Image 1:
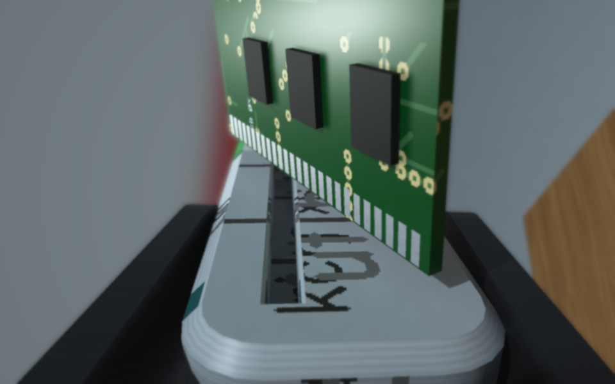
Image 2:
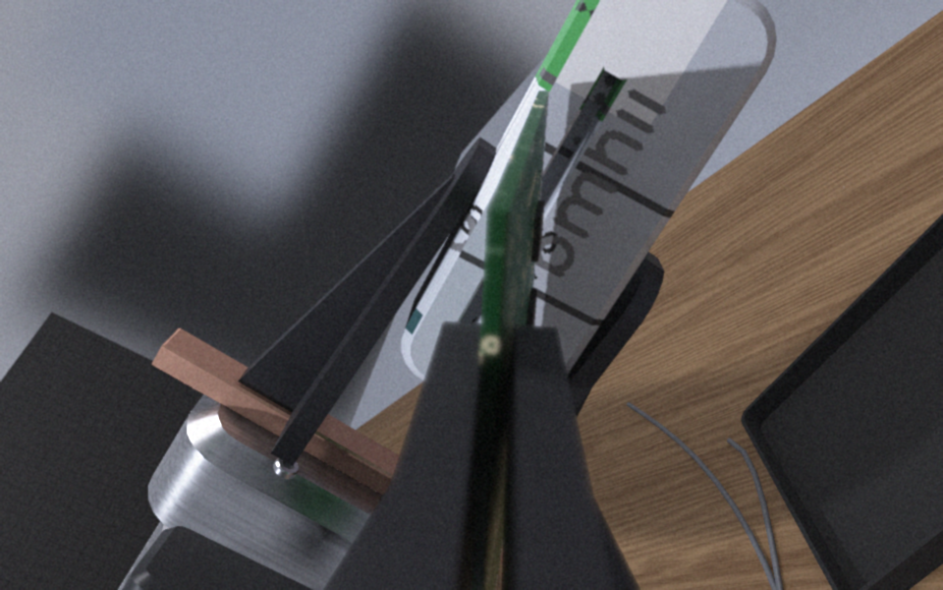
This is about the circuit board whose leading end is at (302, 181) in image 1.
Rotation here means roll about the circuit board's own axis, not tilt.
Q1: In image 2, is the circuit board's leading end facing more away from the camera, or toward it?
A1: away

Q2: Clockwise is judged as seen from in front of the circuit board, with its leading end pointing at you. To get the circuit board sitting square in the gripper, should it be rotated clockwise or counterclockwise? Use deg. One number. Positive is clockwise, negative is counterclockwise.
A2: +1

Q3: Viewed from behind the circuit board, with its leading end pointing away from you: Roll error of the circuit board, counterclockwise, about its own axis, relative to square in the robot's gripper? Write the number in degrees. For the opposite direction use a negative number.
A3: -1

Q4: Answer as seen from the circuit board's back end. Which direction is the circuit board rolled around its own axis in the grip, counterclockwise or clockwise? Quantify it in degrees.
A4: clockwise, 1°
